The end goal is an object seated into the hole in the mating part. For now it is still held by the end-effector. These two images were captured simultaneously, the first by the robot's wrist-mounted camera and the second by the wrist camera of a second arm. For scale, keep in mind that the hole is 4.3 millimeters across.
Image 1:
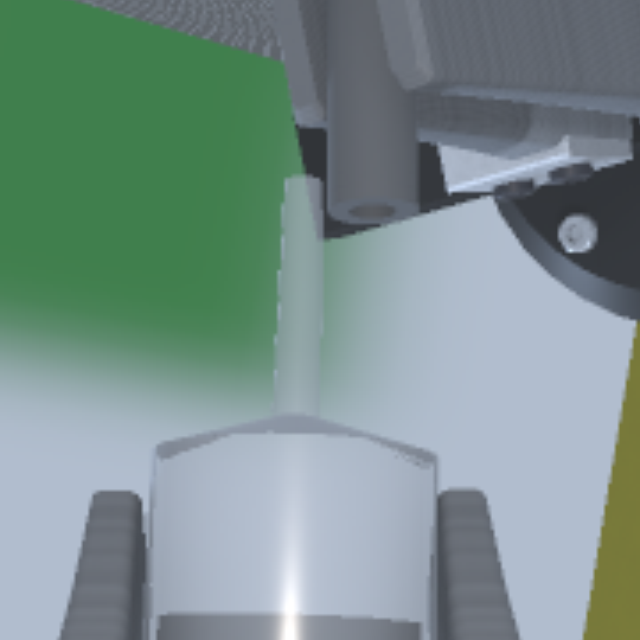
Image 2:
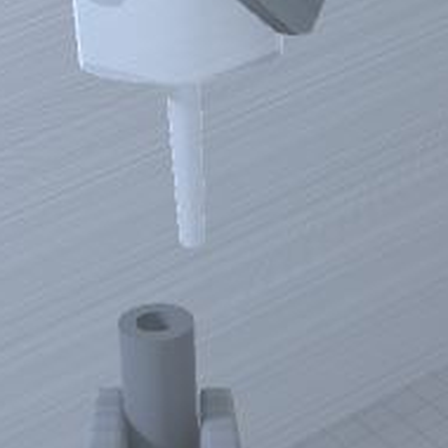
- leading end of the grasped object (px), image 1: [303, 181]
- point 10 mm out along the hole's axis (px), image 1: [374, 320]
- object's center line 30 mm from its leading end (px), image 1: [291, 558]
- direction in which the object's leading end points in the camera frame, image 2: [0.06, 0.89, 0.44]
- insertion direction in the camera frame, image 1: [0.00, -0.98, 0.21]
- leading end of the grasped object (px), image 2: [192, 242]
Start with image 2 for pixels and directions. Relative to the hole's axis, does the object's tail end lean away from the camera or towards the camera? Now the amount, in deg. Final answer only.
away, 1 degree
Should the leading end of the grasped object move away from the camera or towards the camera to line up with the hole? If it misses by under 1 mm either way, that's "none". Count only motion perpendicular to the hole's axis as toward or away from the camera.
towards
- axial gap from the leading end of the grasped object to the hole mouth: 2.0 mm
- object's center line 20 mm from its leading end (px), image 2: [182, 74]
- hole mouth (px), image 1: [373, 211]
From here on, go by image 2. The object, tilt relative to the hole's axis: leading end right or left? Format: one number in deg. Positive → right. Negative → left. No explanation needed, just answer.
1
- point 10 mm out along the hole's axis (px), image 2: [151, 235]
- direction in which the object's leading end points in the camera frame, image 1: [0.03, -0.98, 0.21]
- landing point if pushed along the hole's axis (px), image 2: [193, 257]
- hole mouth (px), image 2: [156, 321]
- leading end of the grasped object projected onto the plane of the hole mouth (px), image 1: [303, 157]
